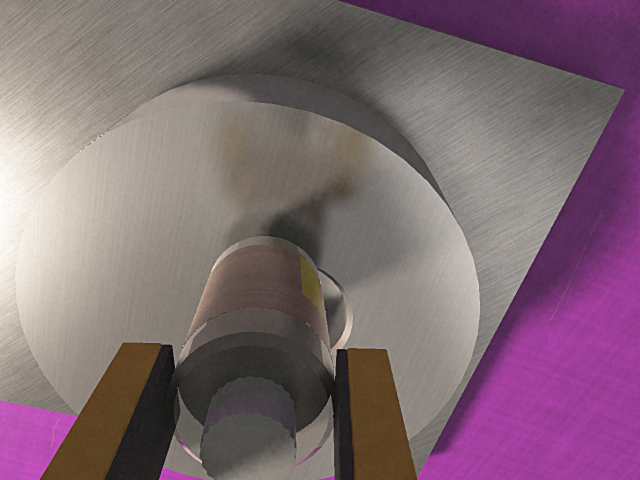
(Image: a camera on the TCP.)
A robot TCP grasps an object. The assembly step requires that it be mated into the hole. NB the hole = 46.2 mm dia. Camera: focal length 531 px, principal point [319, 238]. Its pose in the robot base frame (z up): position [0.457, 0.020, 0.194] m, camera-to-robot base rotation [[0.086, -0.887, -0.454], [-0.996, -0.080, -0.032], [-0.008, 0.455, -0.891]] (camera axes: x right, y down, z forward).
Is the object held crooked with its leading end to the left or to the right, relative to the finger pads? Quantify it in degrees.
left, 3°

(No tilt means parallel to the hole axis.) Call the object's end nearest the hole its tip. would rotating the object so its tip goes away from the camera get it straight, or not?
no

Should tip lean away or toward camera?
toward

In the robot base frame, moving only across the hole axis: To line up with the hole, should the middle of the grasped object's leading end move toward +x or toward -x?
-x

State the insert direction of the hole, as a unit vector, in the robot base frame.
[0.00, 0.00, -1.00]

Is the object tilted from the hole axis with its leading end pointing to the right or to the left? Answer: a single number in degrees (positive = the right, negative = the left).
-2

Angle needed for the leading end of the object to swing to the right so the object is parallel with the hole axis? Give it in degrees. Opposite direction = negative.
2

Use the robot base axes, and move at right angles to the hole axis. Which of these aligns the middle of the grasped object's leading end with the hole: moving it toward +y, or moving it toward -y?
-y

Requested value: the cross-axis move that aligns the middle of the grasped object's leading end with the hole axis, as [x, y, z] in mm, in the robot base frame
[-19.6, -6.6, 0.0]

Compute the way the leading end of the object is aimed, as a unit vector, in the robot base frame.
[-0.16, 0.05, -0.99]

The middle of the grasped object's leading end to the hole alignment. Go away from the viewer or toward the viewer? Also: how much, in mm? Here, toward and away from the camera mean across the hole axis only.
away, 19.1 mm

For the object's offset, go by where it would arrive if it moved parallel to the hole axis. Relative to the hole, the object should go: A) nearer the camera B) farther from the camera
B

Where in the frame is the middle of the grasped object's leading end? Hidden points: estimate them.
[265, 286]

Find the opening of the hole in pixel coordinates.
[284, 319]

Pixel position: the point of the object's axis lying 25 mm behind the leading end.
[261, 321]

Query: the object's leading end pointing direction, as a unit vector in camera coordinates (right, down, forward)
[-0.05, -0.31, 0.95]

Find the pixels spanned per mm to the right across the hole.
2.7

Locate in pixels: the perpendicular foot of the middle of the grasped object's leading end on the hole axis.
[282, 335]

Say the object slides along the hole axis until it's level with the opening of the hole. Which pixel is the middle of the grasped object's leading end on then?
[268, 271]
